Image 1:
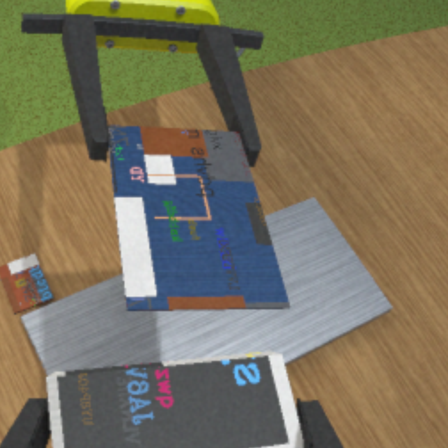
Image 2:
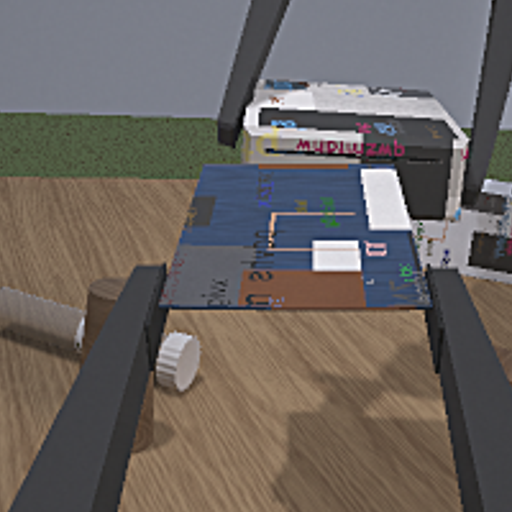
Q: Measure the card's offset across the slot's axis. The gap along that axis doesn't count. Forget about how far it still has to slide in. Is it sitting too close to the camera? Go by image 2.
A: Yes
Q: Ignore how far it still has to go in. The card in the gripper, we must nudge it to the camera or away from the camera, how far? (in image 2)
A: Away from the camera, 5.9 mm.
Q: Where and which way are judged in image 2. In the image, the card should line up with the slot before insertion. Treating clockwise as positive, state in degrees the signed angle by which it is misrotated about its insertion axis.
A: -4°
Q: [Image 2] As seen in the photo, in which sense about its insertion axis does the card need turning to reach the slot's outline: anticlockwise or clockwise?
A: clockwise
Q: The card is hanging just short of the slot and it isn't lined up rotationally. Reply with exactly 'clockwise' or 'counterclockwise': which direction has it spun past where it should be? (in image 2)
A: counterclockwise
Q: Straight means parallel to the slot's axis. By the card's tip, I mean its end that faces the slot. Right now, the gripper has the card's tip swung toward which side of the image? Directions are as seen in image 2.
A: Right
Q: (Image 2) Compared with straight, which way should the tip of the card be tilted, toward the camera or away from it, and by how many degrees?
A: Away from the camera, 3°
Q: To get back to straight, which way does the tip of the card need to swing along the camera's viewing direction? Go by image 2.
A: Away from the camera
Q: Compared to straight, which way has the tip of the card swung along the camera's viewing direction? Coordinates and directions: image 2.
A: Toward the camera
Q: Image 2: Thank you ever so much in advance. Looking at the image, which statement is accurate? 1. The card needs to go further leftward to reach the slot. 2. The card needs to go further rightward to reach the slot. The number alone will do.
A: 2
